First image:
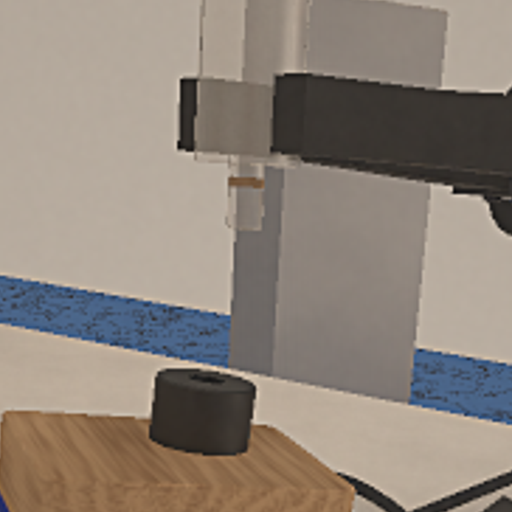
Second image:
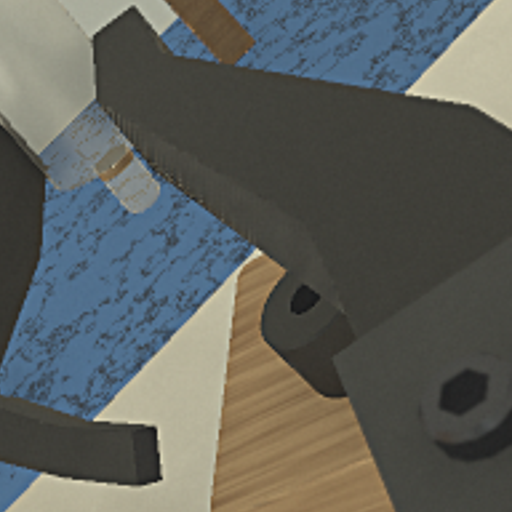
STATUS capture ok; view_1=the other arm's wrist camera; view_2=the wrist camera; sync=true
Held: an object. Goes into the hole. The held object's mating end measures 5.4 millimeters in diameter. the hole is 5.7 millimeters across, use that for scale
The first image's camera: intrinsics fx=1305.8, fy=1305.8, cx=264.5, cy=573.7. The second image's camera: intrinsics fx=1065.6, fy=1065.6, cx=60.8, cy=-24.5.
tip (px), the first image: (243, 229)
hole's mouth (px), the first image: (206, 379)
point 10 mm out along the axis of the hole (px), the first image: (214, 318)
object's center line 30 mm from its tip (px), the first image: (254, 18)
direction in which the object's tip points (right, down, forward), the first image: [-0.06, 0.96, 0.28]
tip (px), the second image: (146, 200)
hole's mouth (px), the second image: (306, 296)
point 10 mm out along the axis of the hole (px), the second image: (257, 248)
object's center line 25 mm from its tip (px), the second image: (28, 60)
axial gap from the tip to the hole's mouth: 24.8 mm
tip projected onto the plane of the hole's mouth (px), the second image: (268, 318)
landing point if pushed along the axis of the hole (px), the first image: (222, 388)
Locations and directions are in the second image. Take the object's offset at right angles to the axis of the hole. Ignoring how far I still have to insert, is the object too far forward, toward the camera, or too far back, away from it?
It's too far back.
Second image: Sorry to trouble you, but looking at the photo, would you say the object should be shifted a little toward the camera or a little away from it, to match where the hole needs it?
toward
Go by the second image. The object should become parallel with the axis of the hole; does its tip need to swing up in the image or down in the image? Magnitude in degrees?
up, 5.8°
